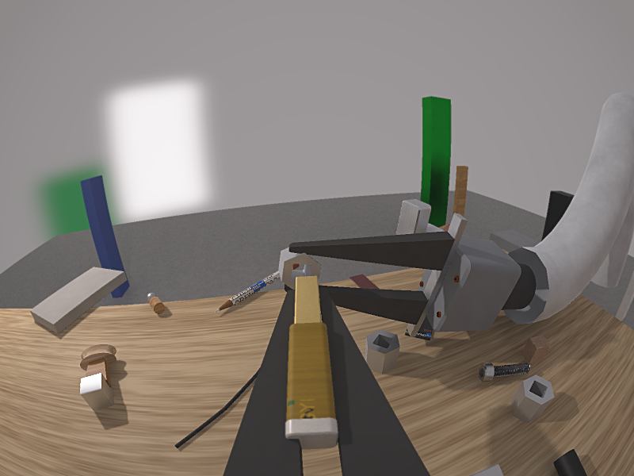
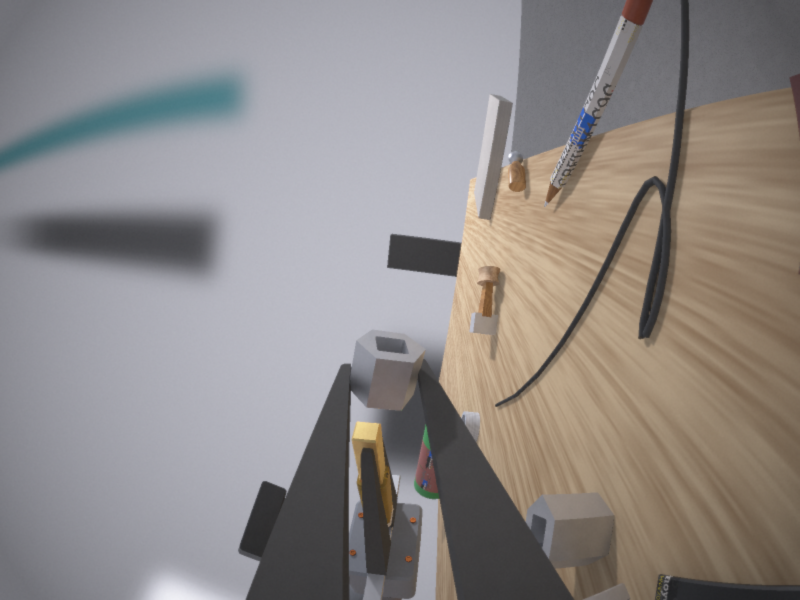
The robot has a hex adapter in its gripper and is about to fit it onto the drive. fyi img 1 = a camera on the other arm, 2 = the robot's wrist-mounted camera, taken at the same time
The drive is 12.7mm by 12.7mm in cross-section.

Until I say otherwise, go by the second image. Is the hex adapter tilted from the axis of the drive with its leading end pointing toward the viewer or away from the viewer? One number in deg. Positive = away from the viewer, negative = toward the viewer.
-7

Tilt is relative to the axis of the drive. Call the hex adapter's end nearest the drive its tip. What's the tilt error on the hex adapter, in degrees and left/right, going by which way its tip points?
14° left

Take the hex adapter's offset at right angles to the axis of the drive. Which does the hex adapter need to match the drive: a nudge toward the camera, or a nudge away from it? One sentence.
It needs a nudge toward the camera.

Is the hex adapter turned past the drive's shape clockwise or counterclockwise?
counterclockwise

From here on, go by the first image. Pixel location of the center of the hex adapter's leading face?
(301, 273)

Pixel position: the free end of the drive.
(307, 284)

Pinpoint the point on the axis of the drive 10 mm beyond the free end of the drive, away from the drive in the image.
(307, 274)

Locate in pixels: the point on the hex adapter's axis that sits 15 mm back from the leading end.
(298, 265)

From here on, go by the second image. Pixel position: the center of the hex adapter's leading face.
(381, 391)

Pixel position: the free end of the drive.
(366, 430)

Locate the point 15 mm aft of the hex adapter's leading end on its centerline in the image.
(387, 363)

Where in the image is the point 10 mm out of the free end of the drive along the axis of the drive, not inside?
(364, 417)

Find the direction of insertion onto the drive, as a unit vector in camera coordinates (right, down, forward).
[0.03, 0.88, 0.47]

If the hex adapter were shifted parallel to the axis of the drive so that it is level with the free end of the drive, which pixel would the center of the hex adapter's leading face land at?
(384, 426)

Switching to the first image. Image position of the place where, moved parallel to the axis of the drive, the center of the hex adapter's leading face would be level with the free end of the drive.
(301, 295)

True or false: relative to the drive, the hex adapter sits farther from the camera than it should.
True

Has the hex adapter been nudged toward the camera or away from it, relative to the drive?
Away from it
